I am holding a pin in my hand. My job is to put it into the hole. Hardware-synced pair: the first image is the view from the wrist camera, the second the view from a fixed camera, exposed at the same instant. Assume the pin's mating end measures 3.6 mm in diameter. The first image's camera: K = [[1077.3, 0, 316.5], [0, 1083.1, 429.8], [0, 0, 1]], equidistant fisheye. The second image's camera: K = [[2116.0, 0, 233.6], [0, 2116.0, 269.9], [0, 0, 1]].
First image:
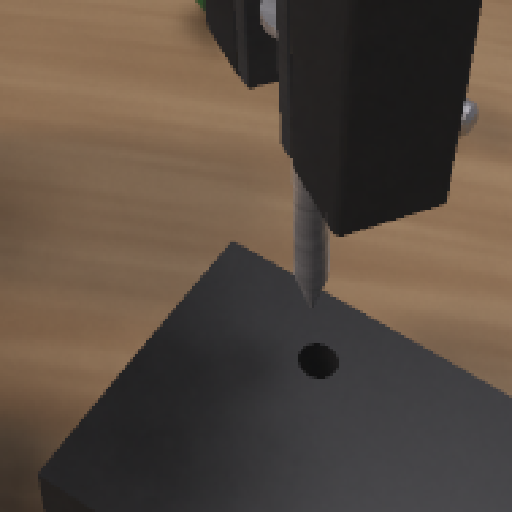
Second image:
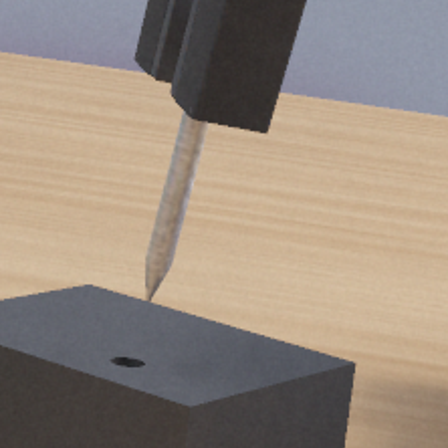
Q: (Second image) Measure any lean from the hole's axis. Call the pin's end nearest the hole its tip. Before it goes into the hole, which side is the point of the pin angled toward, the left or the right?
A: It's angled toward the left.
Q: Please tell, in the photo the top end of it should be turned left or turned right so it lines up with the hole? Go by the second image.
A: left
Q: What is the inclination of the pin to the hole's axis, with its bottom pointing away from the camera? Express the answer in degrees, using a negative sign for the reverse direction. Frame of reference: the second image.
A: 3
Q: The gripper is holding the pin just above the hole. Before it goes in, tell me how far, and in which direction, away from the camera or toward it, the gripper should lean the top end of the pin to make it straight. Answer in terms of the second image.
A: 3 degrees, away from the camera
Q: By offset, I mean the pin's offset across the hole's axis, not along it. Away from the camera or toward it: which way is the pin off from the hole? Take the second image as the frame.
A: toward
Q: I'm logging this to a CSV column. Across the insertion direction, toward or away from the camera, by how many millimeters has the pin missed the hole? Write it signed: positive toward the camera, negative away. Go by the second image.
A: 1.3
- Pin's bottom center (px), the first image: (312, 305)
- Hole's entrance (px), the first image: (318, 360)
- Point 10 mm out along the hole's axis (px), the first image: (332, 308)
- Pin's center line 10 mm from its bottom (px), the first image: (311, 242)
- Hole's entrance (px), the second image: (127, 362)
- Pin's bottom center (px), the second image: (148, 300)
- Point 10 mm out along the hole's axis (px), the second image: (135, 288)
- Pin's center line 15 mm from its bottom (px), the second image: (176, 191)
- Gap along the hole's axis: 0.88 cm
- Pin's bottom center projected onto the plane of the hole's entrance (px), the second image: (140, 366)
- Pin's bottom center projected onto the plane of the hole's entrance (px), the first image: (301, 351)
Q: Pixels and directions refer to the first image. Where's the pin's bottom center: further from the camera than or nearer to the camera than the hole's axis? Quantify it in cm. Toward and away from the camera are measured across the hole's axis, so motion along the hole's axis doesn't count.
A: Further, 0.06 cm
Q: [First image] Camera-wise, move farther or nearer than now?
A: Nearer
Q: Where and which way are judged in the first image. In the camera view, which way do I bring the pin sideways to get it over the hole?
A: To the right
